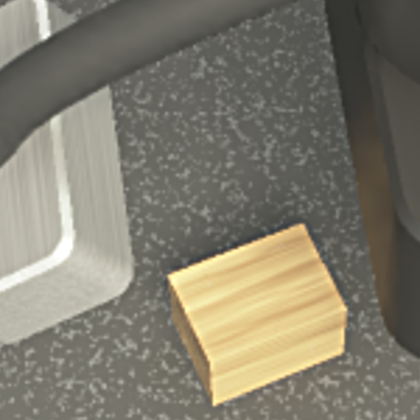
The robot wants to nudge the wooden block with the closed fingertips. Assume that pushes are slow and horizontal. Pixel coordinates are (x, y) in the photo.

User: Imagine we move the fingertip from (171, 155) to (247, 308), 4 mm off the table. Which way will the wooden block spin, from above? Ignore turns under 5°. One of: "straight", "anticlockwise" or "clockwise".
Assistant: straight
